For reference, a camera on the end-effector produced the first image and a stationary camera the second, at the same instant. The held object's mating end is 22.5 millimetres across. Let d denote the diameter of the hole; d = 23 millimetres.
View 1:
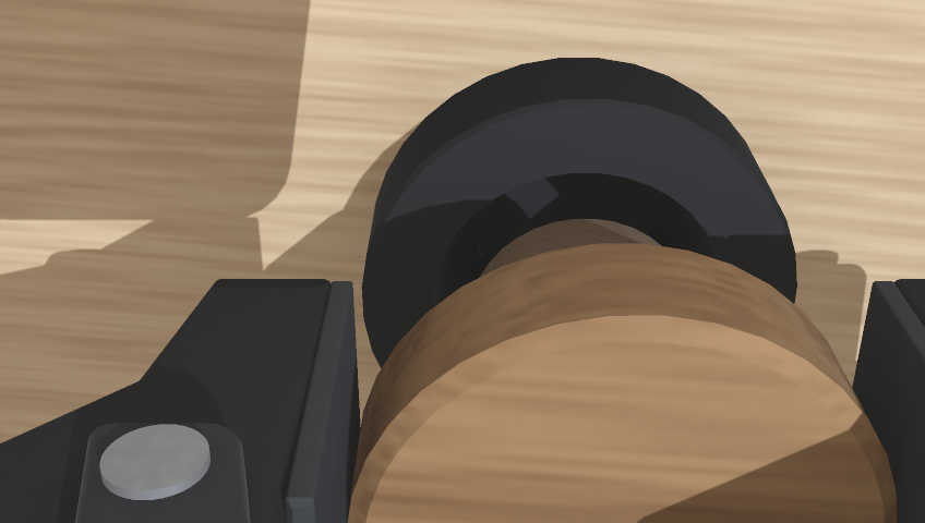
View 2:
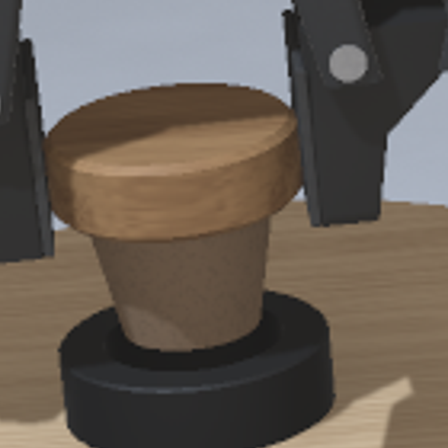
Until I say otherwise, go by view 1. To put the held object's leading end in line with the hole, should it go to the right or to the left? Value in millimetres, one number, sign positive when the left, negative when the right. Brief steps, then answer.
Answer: Leading end at x=579, y=318, hole at x=578, y=305
Gap along the axis ≈ 1.7 mm
Pushed straight in, it lands at x=578, y=307
Its miss has a component of 0.7 px to the left
Scale that way ≈ 12.72 px/mm
Offset = 0.7 / 12.72 = 0.1 mm
Answer: -0.1
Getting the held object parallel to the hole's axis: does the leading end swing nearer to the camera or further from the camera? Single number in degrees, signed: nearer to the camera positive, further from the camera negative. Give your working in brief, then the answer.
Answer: Leading end at x=579, y=318
20 mm back along its center line: x=608, y=484
If it were straight, that would be at x=605, y=486
The difference has a component of 1.3 px nearer to the camera
At about 12.55 px/mm, that's 1.3 / 12.55 = 0.1 mm
Its back end leans asin(0.1 / 20) = 0° that way
Answer: 0
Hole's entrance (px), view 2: x=193, y=336
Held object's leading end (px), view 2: x=192, y=323
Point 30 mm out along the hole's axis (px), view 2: x=169, y=111
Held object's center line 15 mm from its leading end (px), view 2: x=179, y=212
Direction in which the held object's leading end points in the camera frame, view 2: [0.08, 0.91, 0.41]
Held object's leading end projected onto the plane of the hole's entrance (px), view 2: x=193, y=335
